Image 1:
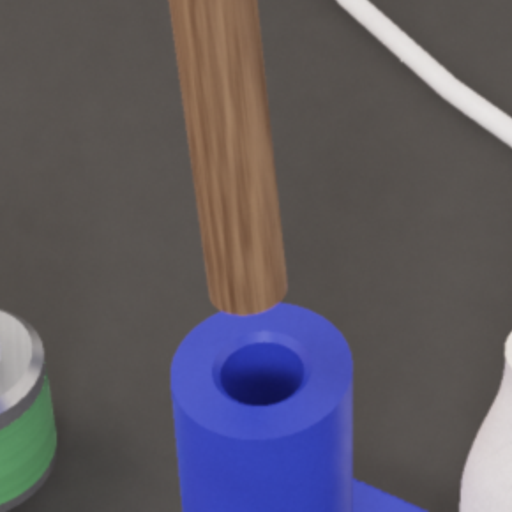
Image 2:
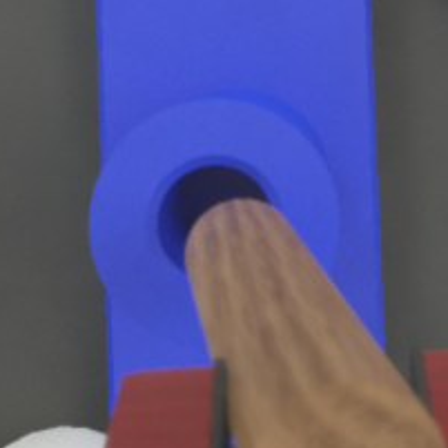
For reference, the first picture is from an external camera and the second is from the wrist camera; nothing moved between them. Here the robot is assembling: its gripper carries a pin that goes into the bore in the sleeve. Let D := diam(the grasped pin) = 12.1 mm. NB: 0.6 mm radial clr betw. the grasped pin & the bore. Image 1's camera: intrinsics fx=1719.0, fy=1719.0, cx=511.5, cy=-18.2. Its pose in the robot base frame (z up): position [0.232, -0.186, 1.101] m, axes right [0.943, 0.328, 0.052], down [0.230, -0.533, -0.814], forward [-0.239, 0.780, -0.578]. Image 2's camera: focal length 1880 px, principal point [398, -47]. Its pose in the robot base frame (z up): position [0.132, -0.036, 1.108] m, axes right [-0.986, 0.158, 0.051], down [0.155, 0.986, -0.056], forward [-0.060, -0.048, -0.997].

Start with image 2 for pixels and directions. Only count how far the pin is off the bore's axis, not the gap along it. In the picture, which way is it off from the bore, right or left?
right
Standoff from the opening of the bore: 13.8 mm
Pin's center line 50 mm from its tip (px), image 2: [287, 350]
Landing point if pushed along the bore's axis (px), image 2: [246, 243]
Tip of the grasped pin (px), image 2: [242, 255]
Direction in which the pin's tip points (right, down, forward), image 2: [-0.16, 0.01, 0.99]
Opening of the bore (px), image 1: [262, 368]
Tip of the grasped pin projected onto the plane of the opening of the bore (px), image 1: [251, 350]
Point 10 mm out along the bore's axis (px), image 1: [260, 324]
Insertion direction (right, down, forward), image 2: [-0.05, 0.06, 1.00]
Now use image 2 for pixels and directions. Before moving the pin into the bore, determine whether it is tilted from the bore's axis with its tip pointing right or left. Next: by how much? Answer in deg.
Left, 6.0 deg
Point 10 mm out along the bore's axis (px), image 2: [210, 232]
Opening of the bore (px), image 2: [214, 224]
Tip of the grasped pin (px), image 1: [248, 289]
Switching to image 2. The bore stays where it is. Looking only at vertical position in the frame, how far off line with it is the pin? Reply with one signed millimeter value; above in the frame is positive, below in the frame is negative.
-2.2 mm
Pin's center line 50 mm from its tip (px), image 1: [215, 14]
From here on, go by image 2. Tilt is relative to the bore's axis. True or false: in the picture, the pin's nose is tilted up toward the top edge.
True
